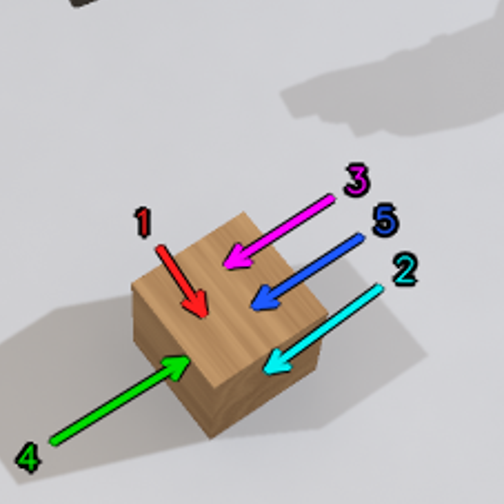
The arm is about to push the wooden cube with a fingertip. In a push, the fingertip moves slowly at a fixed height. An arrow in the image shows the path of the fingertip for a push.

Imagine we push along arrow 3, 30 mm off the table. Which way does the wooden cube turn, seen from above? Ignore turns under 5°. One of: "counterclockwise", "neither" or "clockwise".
counterclockwise
